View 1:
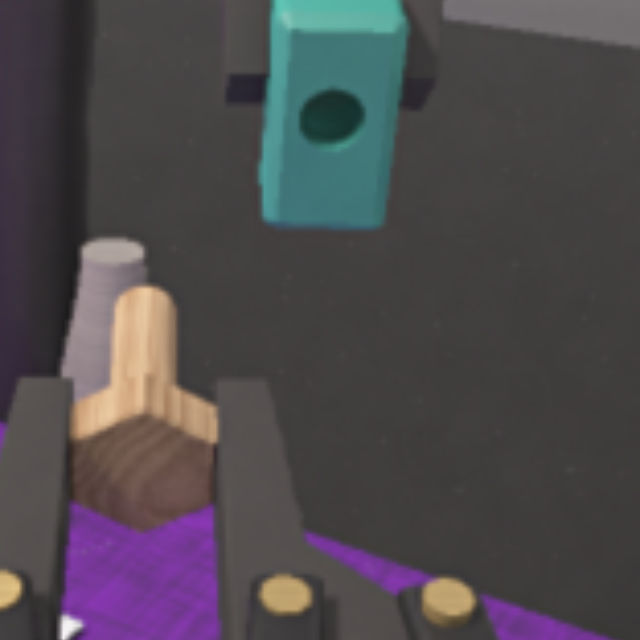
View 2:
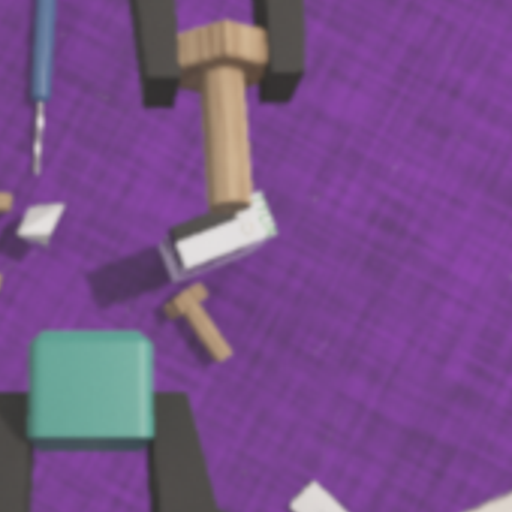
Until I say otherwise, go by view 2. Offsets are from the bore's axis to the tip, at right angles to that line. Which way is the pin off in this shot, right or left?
It's off to the right.
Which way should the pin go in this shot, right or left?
It should go left.
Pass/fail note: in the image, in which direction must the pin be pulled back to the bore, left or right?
Left
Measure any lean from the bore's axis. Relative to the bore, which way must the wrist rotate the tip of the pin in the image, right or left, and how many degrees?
Left, 2 degrees
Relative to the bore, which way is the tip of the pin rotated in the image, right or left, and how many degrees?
Right, 2 degrees
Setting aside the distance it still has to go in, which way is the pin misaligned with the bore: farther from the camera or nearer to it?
Farther
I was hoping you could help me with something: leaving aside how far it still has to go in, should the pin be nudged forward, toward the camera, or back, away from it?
forward
